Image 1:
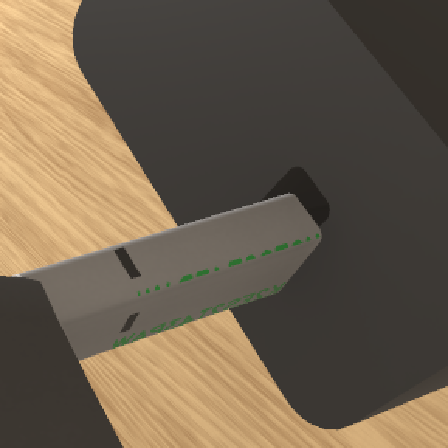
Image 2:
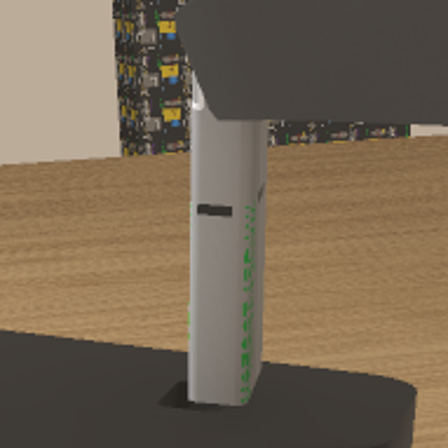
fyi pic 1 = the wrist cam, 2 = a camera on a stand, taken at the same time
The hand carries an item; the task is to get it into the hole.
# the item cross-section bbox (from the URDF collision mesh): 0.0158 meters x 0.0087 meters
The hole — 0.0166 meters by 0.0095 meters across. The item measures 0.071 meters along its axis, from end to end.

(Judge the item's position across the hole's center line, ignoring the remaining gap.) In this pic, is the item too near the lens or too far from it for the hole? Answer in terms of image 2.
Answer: Too near
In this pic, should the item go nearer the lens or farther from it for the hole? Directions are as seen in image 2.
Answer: Farther
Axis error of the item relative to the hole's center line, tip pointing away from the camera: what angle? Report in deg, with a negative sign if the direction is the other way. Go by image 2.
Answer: 10.1
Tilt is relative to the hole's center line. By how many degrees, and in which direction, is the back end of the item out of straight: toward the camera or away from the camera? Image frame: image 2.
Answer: 10.1°, toward the camera
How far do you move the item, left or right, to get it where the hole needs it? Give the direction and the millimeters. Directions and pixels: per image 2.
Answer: 4 mm left
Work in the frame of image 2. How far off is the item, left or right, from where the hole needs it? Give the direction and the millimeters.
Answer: 4 mm right
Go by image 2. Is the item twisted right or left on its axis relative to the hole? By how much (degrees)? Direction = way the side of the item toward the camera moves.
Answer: Right, 2.7 degrees
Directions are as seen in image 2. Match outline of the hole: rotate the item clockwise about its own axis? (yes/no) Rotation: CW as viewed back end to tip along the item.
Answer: Yes
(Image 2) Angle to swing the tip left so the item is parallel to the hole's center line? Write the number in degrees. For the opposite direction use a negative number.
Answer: 2.7
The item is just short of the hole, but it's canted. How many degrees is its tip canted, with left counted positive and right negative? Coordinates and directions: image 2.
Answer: -2.7°
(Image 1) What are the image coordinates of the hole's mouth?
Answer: [281, 221]
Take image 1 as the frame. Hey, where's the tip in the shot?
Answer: [282, 244]
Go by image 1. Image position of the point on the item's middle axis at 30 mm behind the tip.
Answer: [109, 300]
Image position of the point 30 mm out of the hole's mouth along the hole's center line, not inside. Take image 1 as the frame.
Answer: [128, 253]
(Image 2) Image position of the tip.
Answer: [225, 382]
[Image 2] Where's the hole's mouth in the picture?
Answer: [199, 395]
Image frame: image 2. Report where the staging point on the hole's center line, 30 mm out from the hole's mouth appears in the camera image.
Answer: [213, 195]
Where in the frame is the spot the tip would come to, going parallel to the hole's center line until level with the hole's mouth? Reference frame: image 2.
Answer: [224, 399]
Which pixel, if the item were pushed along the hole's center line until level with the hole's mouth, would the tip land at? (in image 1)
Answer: [294, 241]
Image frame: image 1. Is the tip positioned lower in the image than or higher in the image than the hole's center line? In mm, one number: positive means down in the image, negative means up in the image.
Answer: 3
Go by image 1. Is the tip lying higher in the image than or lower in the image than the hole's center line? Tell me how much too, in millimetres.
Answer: Lower, 3 mm
